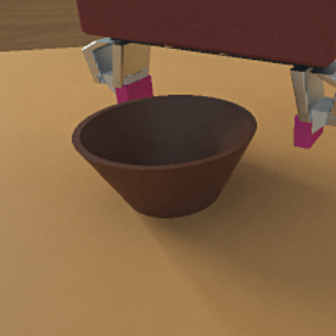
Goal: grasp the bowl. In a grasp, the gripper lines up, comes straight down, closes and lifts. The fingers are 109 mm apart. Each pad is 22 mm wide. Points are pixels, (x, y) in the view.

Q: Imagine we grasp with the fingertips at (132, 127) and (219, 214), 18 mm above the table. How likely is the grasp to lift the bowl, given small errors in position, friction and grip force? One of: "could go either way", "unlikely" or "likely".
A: likely
